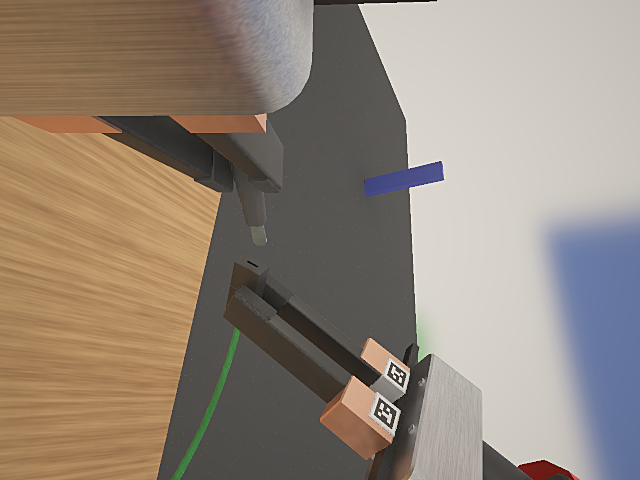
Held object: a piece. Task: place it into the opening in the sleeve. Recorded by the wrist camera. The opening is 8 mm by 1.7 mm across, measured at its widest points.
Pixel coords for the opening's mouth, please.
(252, 263)
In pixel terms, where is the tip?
(260, 245)
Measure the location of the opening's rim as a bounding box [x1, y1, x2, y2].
[246, 260, 258, 267]
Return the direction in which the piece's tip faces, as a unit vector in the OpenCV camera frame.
[0.03, 0.78, 0.63]
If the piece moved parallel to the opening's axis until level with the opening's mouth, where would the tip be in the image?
(256, 261)
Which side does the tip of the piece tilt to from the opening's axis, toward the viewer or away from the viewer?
Away
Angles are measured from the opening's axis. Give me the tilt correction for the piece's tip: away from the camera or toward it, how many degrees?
Toward the camera, 7.8°
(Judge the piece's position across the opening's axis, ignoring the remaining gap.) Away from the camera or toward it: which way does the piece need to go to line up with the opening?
toward
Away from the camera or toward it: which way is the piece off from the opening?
away
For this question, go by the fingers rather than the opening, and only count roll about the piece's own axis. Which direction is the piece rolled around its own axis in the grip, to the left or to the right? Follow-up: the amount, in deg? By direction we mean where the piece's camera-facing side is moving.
Unclear from this view: somewhere between 5.0° left and 26.0° right. A closer look or another angle would help.
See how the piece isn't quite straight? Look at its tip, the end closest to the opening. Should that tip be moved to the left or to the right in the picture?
Left
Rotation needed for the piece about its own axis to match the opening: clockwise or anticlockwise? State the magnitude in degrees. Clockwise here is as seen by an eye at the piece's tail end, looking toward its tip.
Unclear from this view: somewhere between 40.0° clockwise and 9.0° clockwise. A closer look or another angle would help.
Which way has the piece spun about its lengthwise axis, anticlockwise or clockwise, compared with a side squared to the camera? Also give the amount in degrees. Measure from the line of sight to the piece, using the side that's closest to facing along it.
Unclear from this view: somewhere between 41.0° clockwise and 10.0° clockwise. I'd look again from closer, or from another side.
